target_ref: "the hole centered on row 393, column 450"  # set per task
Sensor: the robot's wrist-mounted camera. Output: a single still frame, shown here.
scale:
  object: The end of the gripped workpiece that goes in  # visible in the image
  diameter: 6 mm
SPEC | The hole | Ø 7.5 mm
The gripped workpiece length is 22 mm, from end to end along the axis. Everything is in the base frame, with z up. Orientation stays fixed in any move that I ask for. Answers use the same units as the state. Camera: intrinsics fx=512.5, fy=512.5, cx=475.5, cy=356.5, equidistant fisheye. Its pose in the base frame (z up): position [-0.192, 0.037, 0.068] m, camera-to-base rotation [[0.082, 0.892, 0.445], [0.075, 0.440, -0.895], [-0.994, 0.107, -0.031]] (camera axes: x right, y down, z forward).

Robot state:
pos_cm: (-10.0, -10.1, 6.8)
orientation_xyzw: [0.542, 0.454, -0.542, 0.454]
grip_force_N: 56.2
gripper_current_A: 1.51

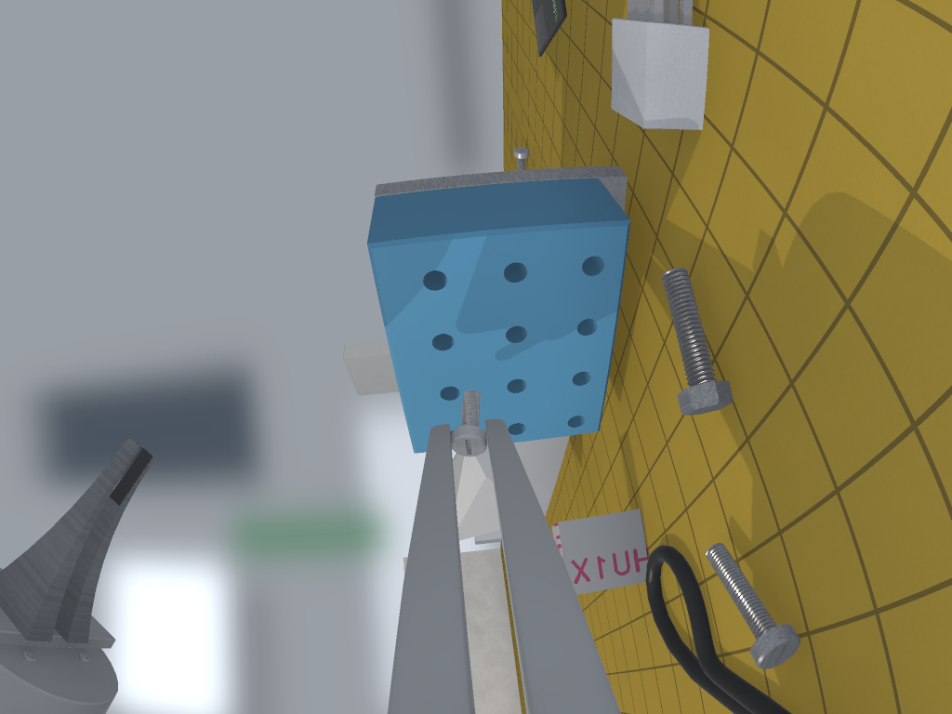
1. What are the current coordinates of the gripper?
(-10.0, -10.1, 6.8)

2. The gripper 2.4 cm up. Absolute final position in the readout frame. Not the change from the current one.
(-10.0, -10.1, 9.2)
